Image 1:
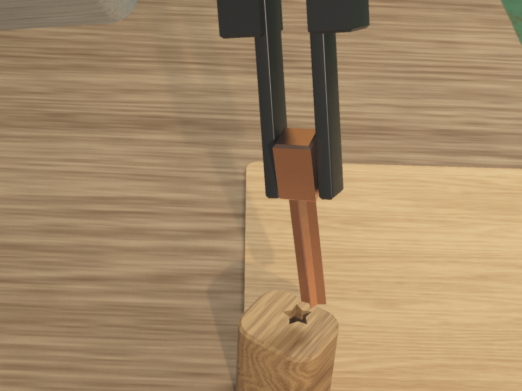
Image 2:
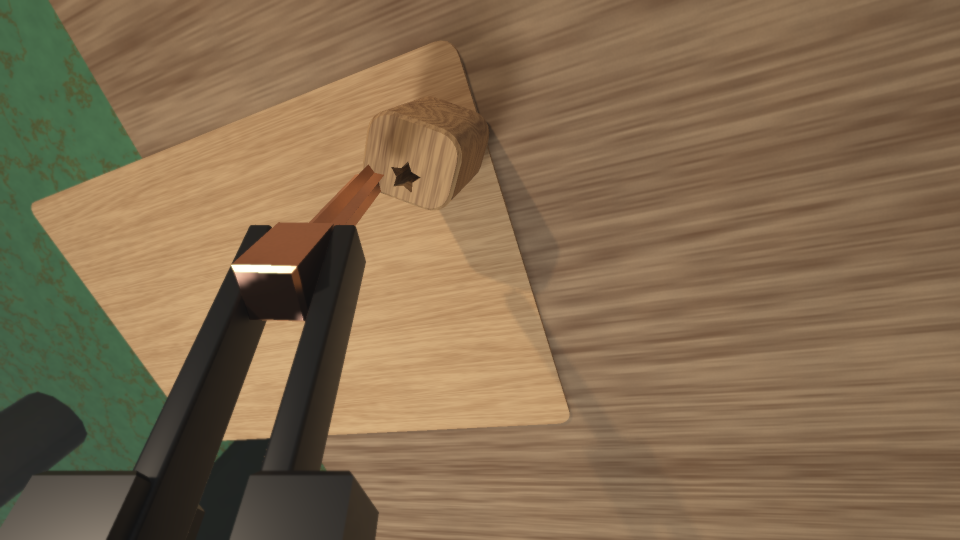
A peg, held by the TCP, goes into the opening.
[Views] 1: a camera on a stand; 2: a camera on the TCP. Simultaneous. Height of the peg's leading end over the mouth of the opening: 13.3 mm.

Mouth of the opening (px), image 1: (297, 315)
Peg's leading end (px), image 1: (314, 300)
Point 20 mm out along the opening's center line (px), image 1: (300, 279)
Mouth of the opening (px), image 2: (404, 177)
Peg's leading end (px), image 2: (370, 179)
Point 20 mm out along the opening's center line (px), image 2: (381, 193)
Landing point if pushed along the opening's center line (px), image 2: (386, 169)
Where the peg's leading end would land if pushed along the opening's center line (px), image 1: (312, 323)
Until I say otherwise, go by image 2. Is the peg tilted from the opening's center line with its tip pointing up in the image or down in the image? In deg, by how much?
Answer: Up, 2°
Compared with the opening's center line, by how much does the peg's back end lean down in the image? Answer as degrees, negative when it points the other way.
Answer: 2
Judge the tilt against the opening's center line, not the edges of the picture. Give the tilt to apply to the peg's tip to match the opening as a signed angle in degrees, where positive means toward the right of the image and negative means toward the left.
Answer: +10°
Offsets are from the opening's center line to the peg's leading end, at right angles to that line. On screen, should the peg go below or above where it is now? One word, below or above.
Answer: below
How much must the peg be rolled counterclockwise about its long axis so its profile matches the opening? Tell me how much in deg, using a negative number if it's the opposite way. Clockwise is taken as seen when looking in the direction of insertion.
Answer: -16
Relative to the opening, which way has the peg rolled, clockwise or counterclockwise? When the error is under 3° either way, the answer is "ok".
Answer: Counterclockwise
